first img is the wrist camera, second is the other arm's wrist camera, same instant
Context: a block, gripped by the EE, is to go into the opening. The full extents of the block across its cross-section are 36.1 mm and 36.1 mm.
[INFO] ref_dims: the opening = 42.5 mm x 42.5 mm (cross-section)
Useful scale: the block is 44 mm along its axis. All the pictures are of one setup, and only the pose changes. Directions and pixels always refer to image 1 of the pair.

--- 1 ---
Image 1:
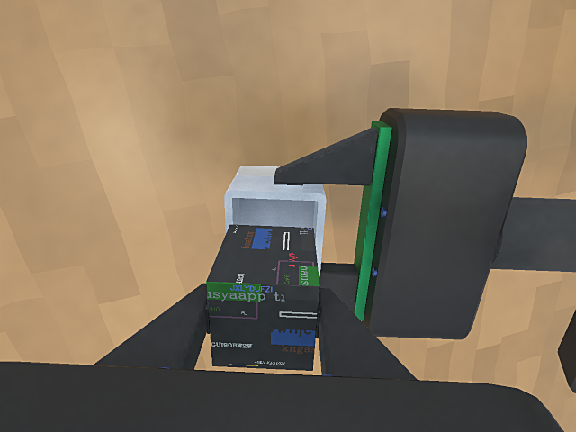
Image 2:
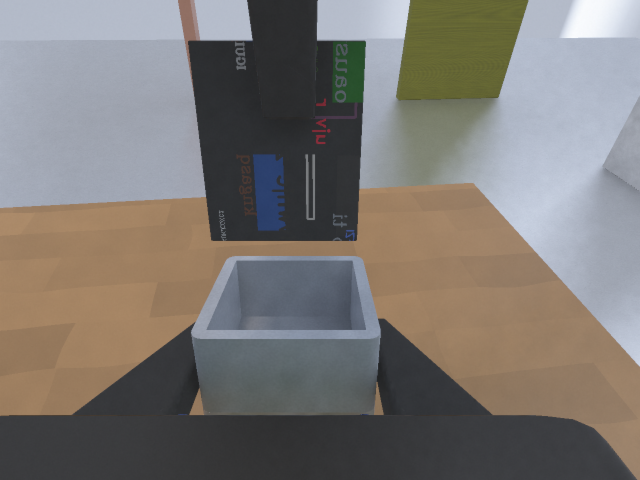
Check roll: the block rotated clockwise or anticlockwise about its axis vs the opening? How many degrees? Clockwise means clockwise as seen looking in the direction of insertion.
0 deg
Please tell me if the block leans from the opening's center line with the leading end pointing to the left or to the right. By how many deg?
0 deg
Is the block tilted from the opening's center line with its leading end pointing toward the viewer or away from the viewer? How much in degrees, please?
0 deg
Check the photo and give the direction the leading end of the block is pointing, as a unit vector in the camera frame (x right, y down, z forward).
[0.03, -0.40, 0.91]
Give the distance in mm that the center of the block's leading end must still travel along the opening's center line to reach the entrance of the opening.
24.3 mm

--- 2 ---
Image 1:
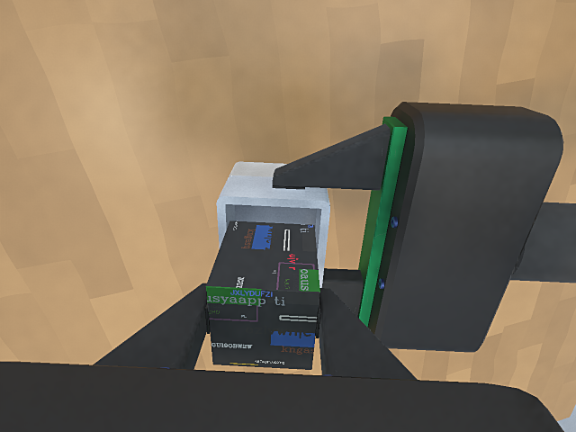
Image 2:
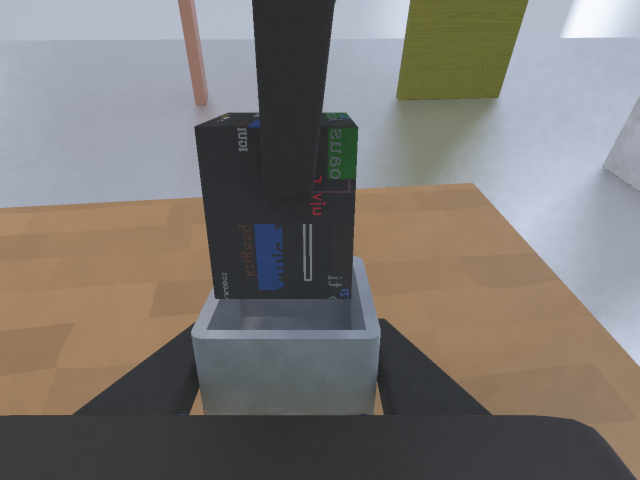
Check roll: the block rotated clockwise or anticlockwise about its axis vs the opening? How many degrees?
0 deg
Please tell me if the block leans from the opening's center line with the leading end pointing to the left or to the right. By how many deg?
0 deg
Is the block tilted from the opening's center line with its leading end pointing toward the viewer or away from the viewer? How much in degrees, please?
0 deg
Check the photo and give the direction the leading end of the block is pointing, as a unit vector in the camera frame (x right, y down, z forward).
[0.03, -0.47, 0.88]
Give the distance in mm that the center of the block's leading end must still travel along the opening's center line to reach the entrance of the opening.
7.5 mm

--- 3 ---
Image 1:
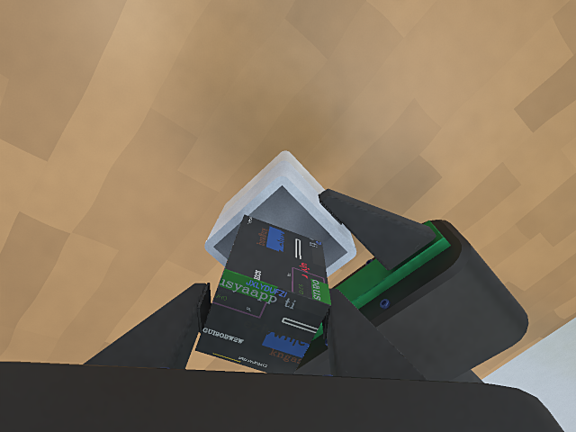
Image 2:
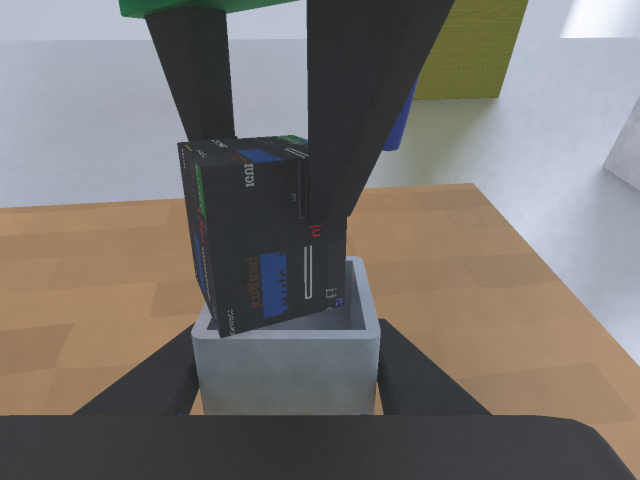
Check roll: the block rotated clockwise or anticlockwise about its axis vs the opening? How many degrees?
anticlockwise, 26 deg
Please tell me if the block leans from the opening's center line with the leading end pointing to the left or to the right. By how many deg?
0 deg
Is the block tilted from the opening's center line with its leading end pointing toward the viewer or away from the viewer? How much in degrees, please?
0 deg
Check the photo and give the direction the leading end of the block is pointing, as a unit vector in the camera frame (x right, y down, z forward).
[0.03, -0.40, 0.91]
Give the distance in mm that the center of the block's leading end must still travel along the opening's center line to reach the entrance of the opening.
0.1 mm

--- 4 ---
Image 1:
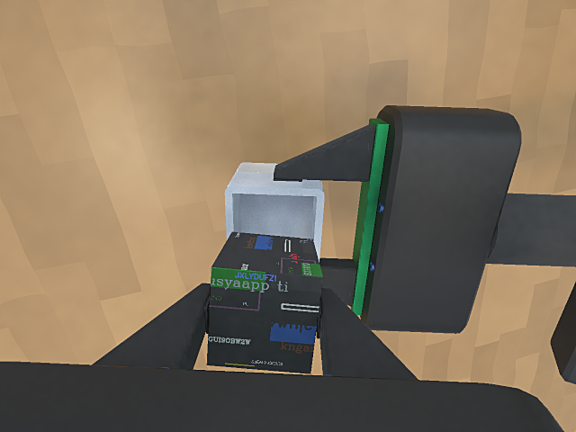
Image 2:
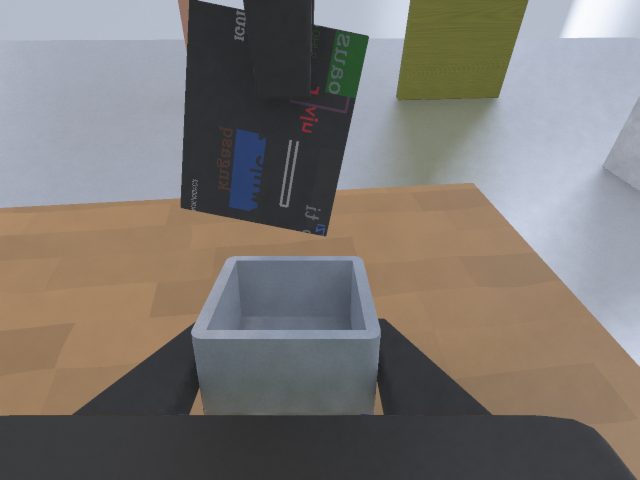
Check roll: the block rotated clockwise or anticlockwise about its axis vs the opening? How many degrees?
clockwise, 3 deg
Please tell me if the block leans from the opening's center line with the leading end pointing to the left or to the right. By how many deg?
0 deg
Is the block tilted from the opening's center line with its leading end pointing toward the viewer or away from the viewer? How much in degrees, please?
away, 11 deg
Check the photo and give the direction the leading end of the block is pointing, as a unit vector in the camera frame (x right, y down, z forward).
[0.01, -0.23, 0.97]
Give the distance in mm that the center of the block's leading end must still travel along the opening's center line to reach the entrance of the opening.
29.2 mm

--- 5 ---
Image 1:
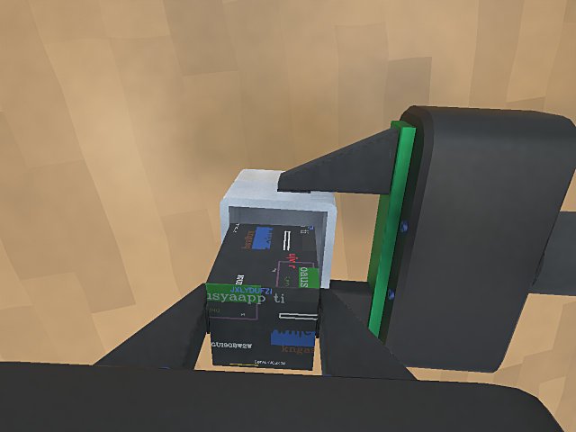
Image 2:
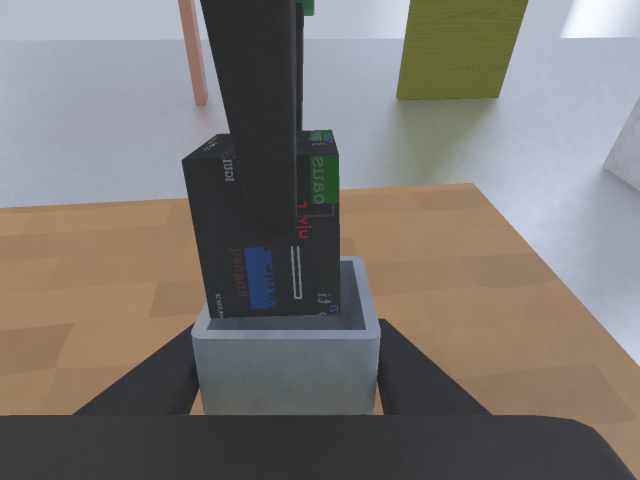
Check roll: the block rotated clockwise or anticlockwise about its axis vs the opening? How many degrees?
0 deg
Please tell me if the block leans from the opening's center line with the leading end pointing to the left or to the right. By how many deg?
left, 2 deg
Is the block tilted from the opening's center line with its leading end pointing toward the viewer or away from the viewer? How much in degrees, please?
toward, 2 deg
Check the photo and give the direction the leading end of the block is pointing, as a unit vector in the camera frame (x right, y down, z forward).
[0.04, -0.43, 0.90]
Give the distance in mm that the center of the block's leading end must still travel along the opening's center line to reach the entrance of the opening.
1.2 mm

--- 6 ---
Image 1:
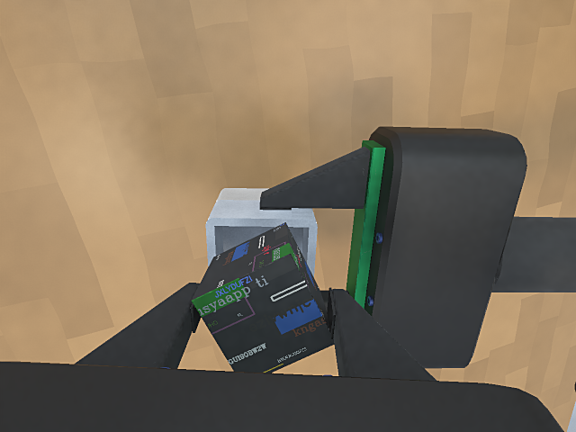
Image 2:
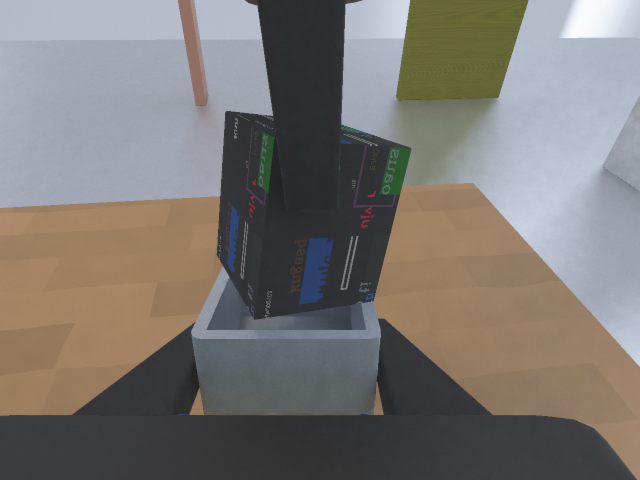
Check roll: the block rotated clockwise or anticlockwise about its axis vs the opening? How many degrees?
anticlockwise, 27 deg
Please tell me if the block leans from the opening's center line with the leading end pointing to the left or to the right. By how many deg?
right, 1 deg
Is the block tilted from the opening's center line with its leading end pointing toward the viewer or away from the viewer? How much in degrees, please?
away, 9 deg
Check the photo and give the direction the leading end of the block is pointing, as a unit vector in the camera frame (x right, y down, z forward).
[-0.03, -0.22, 0.97]
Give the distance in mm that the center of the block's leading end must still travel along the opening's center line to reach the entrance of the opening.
5.8 mm
